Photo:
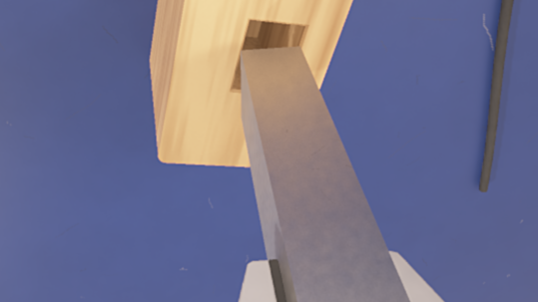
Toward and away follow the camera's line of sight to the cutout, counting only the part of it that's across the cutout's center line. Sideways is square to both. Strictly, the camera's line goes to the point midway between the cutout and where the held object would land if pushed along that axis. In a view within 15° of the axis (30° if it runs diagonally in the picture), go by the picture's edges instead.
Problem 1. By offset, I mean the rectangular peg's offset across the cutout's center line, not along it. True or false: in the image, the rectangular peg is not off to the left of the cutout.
False
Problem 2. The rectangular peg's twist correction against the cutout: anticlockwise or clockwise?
The twist correction is clockwise.
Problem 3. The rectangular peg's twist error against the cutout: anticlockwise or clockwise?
The twist error is anticlockwise.
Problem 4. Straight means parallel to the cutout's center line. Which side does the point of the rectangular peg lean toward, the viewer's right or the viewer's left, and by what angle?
The viewer's right, 4°
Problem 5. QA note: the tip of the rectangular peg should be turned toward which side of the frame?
Left
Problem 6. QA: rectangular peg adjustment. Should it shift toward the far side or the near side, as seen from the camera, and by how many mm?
Near side, 3 mm
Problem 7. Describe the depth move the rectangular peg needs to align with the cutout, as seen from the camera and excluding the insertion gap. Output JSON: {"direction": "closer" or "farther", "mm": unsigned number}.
{"direction": "closer", "mm": 3}
